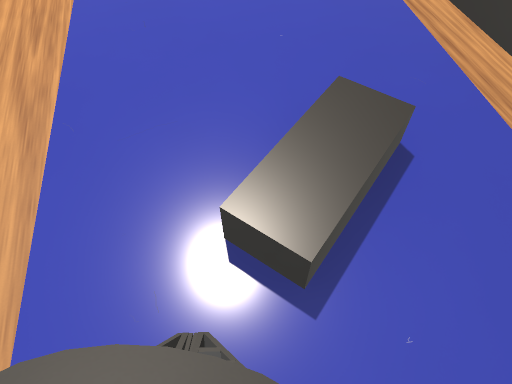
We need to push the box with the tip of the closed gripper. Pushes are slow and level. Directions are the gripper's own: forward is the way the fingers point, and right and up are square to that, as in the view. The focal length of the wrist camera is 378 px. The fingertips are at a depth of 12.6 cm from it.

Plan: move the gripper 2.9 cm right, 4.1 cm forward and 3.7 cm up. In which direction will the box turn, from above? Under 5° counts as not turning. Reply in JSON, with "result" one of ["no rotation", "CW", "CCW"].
{"result": "CW"}
